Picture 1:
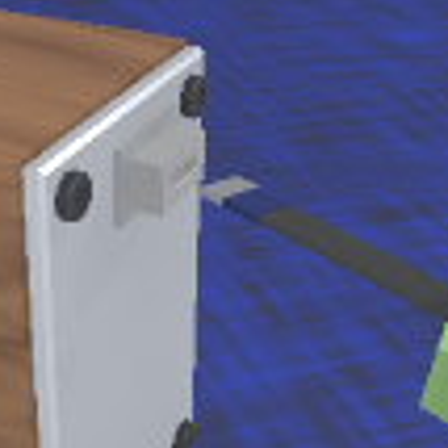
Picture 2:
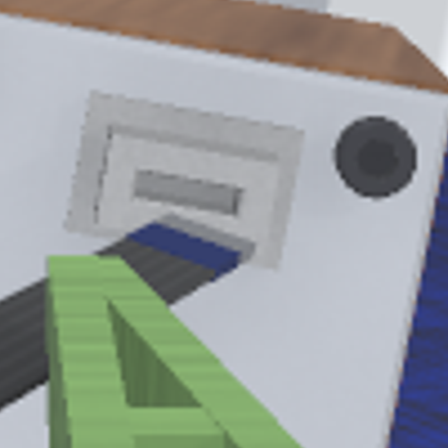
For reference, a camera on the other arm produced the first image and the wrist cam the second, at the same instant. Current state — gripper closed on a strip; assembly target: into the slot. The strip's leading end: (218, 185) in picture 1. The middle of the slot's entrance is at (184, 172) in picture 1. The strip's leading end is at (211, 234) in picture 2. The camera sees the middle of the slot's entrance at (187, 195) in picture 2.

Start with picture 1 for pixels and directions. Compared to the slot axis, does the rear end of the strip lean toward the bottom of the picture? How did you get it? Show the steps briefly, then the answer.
Tip at (218, 185)
30 mm back along its center line: (397, 276)
If it were straight, that would be at (436, 237)
The difference has a component of 45.8 px toward the bottom of the picture
At about 8.04 px/mm, that's 45.8 / 8.04 = 5.7 mm
Its rear end leans asin(5.7 / 30) = 11° that way, so its tip points toward the top of the picture
Answer: Yes
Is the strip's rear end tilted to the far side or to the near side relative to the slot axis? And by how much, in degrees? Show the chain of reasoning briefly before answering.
If it were straight, the strip would be seen about 70° from end-on
It's seen about 53° from end-on
Its rear end leans 70 - 53 = 17° to the near side, so its tip points to the far side
Answer: Near side, 17 deg
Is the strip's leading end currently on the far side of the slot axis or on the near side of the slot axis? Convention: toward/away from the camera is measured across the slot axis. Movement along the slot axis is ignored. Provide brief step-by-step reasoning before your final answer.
Picture 1: tip at (218, 185), slot at (184, 172)
Picture 2: tip at (211, 234), slot at (187, 195)
Let g be the gap along the axis, d the offset away from picture 1's camera, and s the offset downward in picture 1
s ≈ 0.7 mm
In picture 1 it looks 4.8 mm out along the axis: 0.93 g + 0.37 d = 4.8
In picture 2 it looks 3.3 mm out along the axis: 0.21 g + 0.77 d + 0.61 s = 3.3
Solving: g = 4.1 mm, d = 2.6 mm
Answer: Far side
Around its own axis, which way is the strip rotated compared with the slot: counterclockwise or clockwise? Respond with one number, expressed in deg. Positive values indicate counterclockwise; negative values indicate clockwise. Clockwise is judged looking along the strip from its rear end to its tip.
-4
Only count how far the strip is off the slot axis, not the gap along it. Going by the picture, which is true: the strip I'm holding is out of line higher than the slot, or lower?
lower
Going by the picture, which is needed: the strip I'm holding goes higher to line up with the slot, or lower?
higher
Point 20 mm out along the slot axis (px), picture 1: (327, 205)
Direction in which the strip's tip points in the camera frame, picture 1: [-0.71, -0.50, 0.49]
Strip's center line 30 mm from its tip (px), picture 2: (67, 314)
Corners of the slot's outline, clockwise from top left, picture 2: (138, 172), (241, 191), (236, 217), (134, 198)
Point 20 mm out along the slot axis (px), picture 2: (201, 255)
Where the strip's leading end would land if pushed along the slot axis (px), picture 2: (208, 222)
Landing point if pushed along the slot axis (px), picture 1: (189, 179)
